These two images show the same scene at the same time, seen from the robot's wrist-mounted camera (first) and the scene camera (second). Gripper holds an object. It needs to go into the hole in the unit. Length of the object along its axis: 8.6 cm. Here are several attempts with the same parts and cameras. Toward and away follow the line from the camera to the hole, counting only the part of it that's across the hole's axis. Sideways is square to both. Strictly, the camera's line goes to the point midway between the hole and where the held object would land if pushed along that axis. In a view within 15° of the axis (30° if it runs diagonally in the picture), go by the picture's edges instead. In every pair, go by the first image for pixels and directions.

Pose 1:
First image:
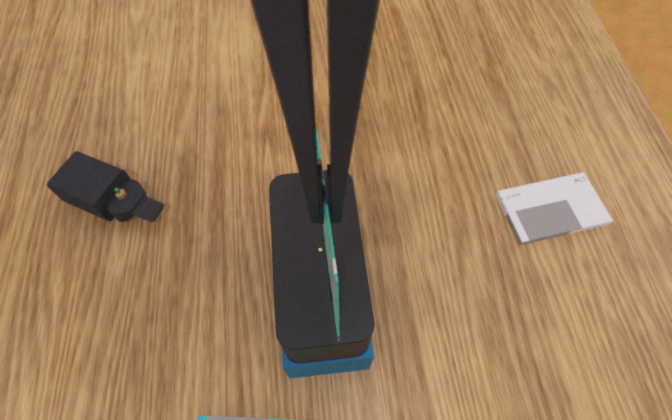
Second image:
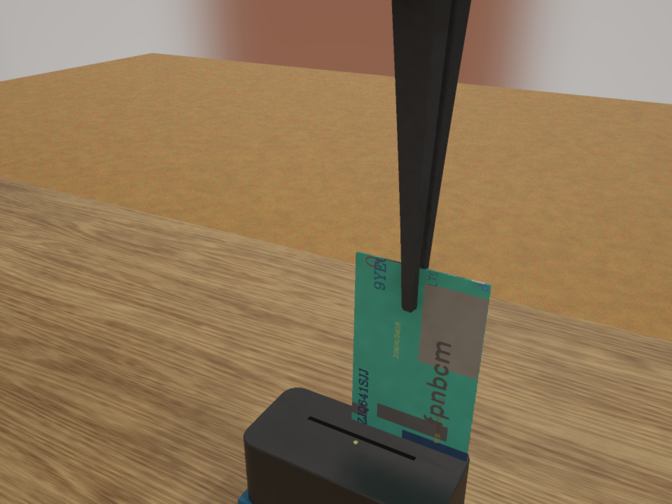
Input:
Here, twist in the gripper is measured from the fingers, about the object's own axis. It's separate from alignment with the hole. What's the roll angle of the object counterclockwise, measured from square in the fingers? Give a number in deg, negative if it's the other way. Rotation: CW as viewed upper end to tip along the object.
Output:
7.5

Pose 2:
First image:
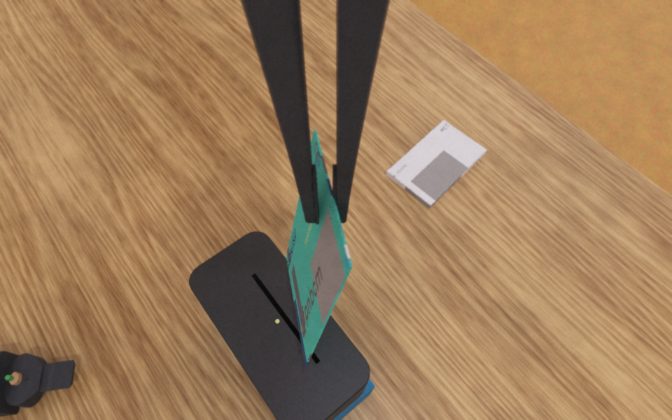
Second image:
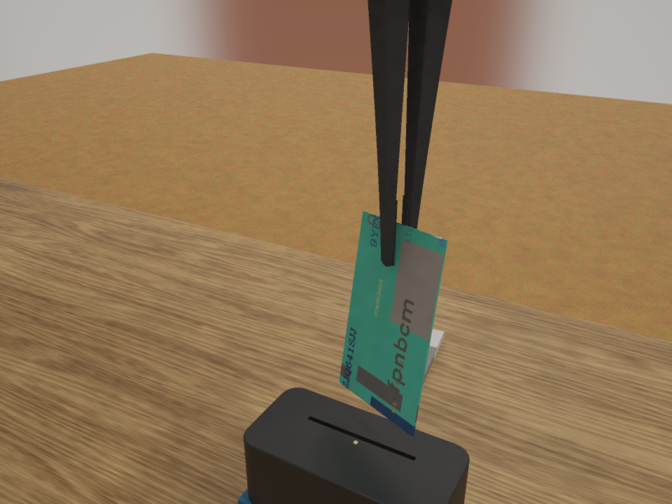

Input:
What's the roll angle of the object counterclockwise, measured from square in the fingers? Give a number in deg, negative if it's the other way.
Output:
12.6

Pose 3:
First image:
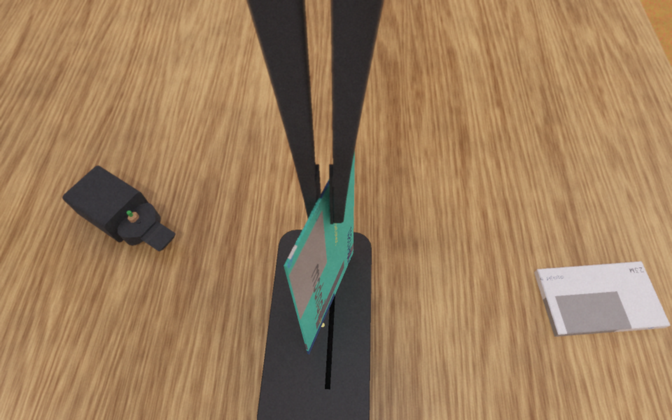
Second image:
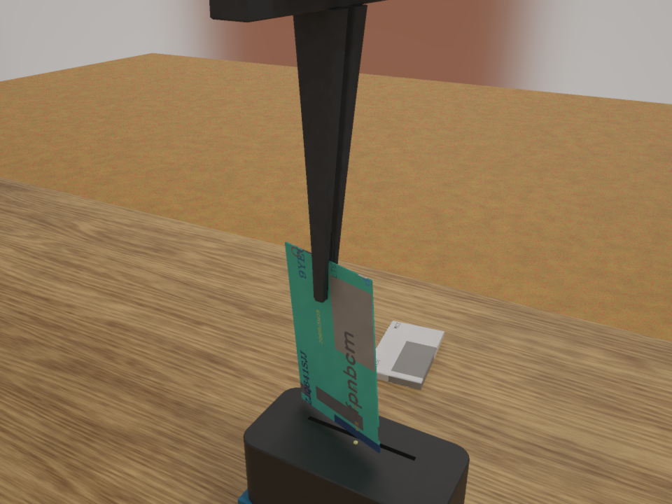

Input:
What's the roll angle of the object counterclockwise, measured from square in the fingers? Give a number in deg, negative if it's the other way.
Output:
-22.1

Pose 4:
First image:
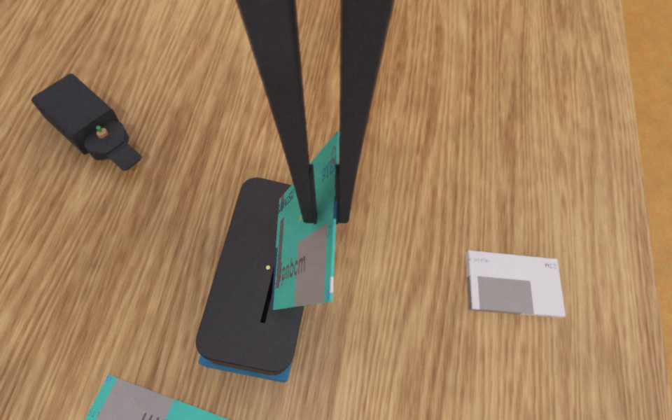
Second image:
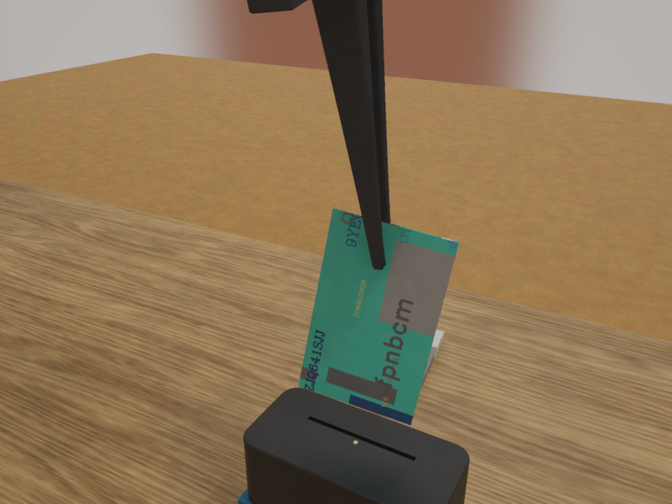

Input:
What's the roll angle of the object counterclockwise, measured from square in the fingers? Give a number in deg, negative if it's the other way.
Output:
-2.4

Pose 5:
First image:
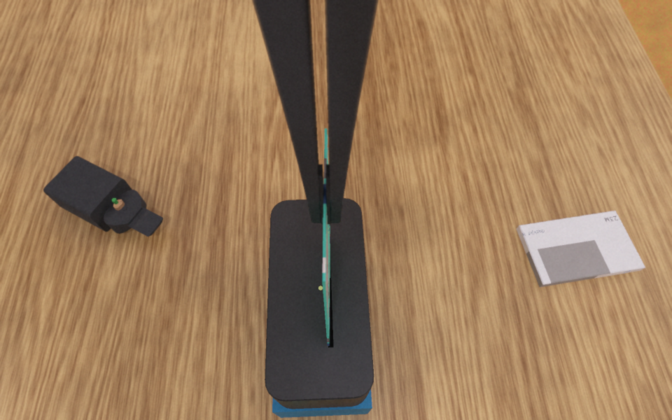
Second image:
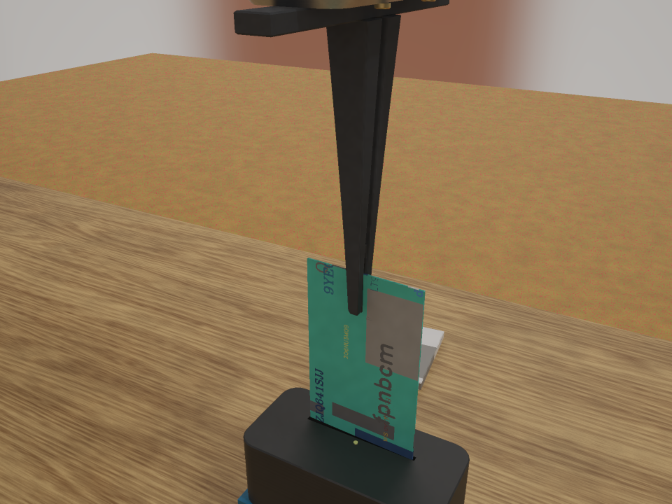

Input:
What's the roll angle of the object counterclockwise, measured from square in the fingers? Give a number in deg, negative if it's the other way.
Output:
0.0

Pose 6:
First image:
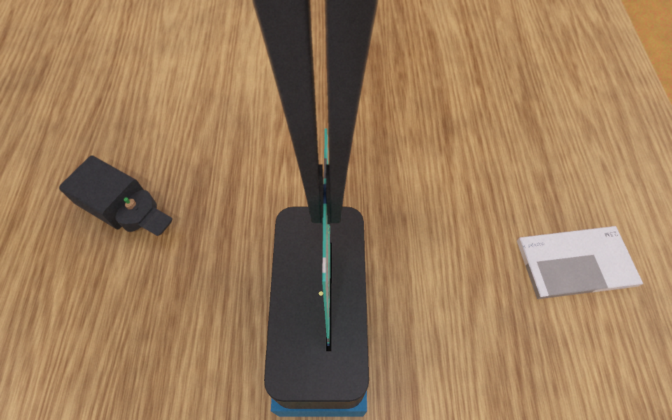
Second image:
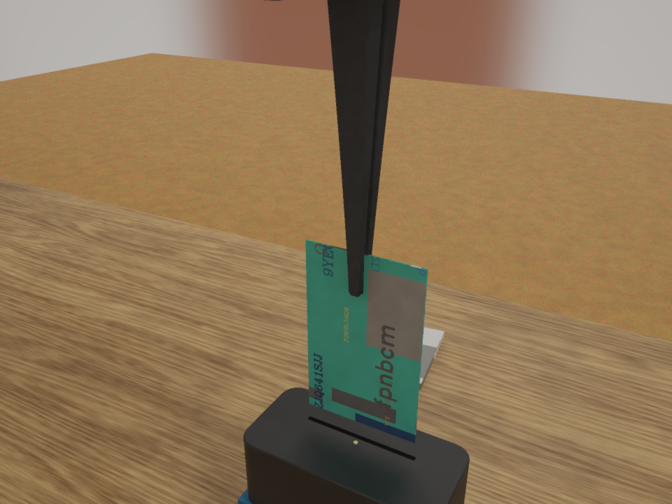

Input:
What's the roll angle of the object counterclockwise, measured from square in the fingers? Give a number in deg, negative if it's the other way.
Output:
0.0
